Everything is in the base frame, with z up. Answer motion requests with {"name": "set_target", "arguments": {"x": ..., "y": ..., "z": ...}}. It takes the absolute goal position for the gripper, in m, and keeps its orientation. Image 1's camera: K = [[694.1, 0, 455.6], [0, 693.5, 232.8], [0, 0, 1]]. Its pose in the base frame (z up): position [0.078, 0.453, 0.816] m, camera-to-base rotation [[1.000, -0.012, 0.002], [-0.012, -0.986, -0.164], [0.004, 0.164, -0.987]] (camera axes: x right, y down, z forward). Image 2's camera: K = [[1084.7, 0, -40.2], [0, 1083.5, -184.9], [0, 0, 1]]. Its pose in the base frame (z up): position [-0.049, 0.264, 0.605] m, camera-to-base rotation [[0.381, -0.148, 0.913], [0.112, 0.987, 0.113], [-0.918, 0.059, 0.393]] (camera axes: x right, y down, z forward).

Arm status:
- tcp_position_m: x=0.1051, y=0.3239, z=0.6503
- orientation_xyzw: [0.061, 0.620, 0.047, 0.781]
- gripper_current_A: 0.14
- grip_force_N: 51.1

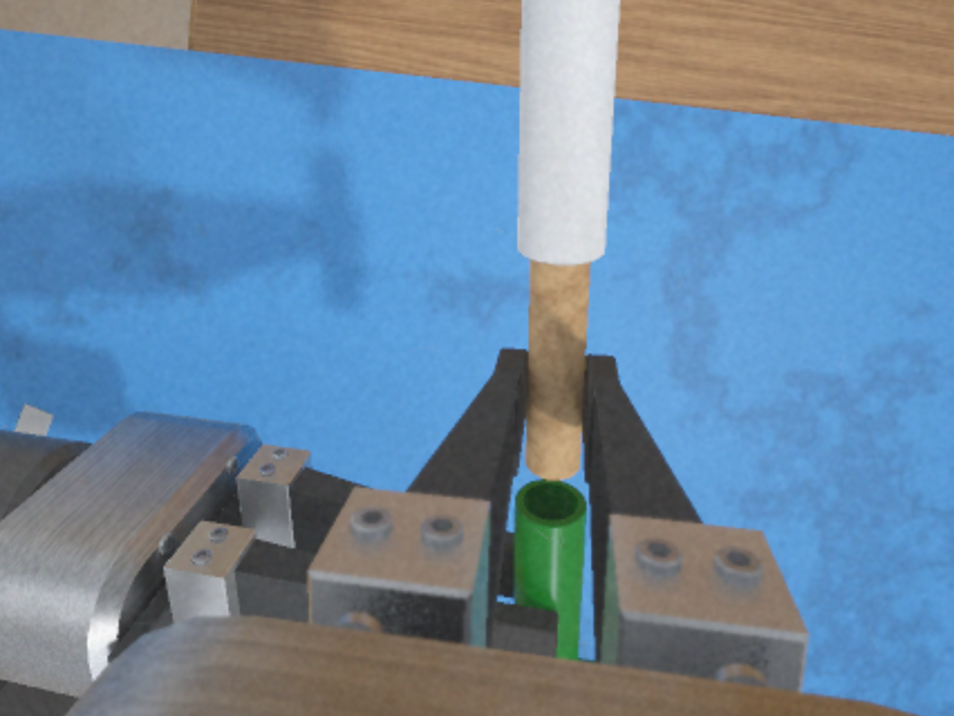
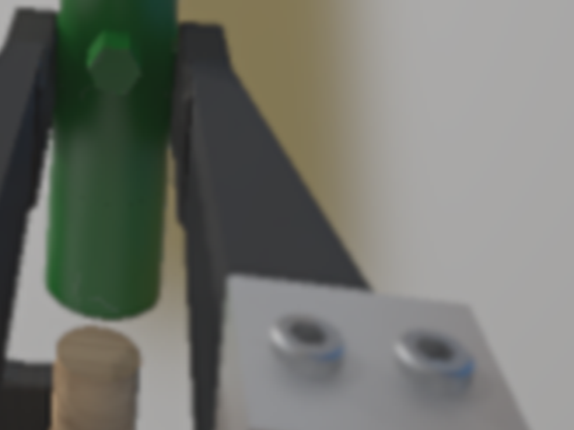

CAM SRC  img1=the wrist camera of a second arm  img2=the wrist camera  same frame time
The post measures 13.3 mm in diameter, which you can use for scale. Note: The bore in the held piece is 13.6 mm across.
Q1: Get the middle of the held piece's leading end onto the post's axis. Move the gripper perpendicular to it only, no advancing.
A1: {"name": "set_target", "arguments": {"x": 0.1052, "y": 0.3239, "z": 0.6503}}
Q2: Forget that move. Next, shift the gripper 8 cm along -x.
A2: {"name": "set_target", "arguments": {"x": 0.0251, "y": 0.3239, "z": 0.6503}}
